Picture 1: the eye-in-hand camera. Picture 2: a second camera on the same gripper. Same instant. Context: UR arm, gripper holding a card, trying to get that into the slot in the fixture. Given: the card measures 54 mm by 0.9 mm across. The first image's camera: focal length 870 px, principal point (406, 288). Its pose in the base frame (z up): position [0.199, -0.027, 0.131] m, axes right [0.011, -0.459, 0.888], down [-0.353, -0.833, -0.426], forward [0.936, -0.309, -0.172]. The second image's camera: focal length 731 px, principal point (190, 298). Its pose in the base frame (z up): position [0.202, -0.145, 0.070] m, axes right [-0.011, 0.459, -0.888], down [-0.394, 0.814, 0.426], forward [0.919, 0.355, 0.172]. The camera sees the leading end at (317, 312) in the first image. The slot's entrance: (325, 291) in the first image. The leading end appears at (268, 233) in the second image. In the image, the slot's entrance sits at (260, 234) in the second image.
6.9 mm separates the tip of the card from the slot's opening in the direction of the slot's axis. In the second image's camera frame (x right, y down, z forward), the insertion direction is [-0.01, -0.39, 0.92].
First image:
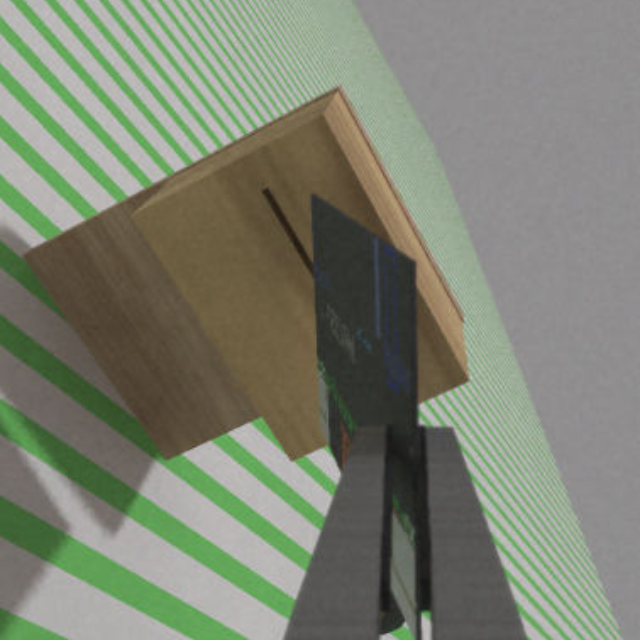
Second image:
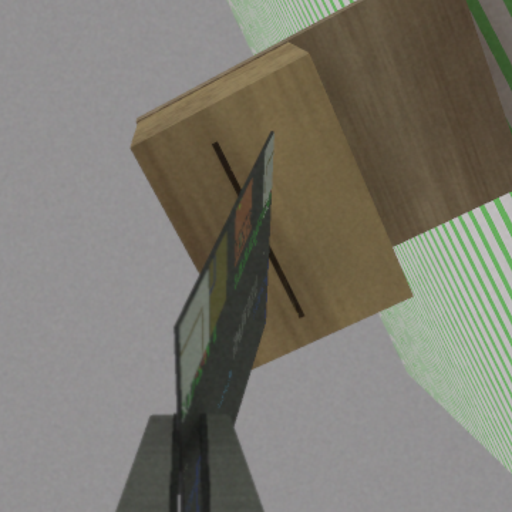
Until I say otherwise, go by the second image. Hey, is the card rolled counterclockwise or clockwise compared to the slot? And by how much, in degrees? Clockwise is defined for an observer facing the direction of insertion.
27° clockwise

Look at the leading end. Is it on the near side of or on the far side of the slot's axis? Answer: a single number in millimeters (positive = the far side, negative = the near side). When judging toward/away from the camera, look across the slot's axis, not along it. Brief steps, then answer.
The second image: leading end at (268, 233), slot at (260, 234)
The first image: leading end at (317, 312), slot at (325, 291)
Let g be the gap along the axis, d the offset away from the second image's camera, and s the offset to the right in the second image
s ≈ 2.0 mm
In the second image it looks 0.4 mm out along the axis: 0.33 g + 0.94 d - 0.01 s = 0.4
In the first image it looks 5.1 mm out along the axis: 0.37 g - 0.75 d + 0.55 s = 5.1
Solving: g = 6.8 mm, d = -2.0 mm
Final answer: -2.0

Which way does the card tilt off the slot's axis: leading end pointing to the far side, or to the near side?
Near side

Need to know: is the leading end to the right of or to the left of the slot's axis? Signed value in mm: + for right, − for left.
2.0
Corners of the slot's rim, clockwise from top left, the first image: (263, 193), (269, 189), (382, 382), (376, 385)
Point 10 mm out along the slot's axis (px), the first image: (320, 307)
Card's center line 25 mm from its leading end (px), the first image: (336, 341)
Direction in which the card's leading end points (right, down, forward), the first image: [-0.25, -0.20, 0.95]
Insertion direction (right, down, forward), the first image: [0.01, -0.35, 0.94]
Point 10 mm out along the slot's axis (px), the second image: (264, 246)
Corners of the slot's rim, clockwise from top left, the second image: (212, 146), (218, 143), (304, 314), (298, 316)
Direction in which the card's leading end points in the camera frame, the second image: [0.25, -0.51, 0.82]
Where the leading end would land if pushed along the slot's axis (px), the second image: (265, 225)
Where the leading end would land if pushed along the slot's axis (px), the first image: (320, 301)
